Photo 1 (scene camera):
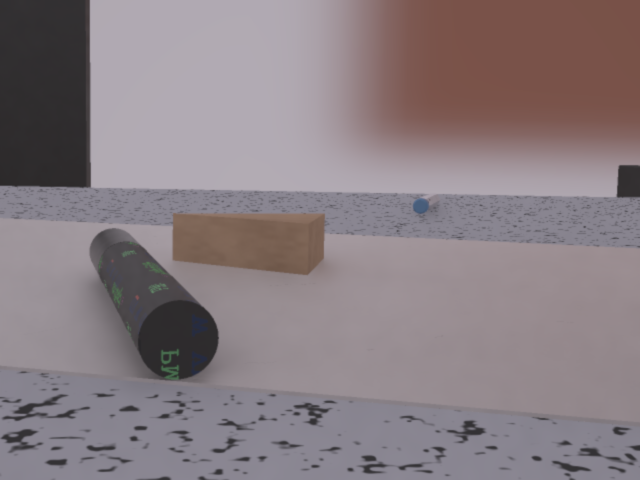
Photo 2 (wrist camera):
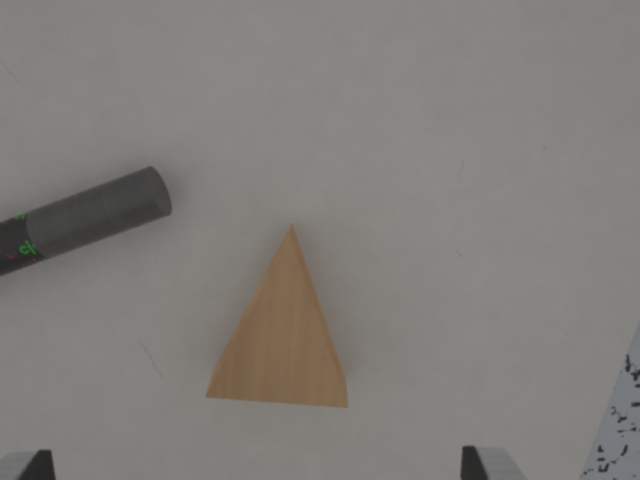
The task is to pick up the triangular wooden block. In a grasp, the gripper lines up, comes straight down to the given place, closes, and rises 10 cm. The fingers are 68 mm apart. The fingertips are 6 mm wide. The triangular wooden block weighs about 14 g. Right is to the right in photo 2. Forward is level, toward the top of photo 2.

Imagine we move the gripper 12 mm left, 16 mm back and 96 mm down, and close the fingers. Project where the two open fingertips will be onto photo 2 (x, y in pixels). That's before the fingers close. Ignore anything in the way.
(143, 316) and (352, 314)

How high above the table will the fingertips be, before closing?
10 mm

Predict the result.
It's held firmly, and lifts cleanly.
